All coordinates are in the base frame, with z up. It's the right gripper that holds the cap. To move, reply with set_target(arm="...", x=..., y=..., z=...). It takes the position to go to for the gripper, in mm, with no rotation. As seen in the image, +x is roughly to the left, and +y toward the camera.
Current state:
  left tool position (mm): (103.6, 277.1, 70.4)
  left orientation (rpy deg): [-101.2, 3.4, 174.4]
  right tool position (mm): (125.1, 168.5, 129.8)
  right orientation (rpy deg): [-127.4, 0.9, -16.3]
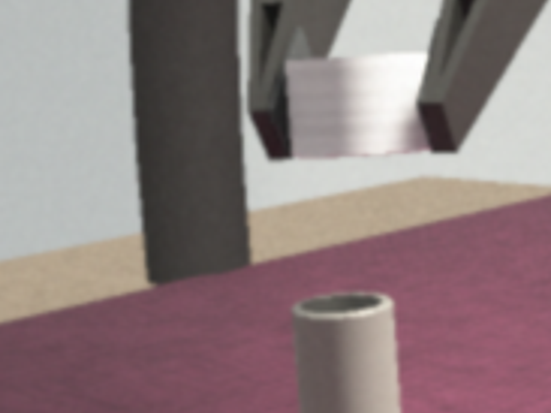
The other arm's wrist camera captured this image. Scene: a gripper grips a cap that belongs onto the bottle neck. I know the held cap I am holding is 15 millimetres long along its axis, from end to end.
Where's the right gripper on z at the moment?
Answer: 129.8 mm

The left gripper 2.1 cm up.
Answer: set_target(arm="left", x=103.6, y=277.1, z=91.4)
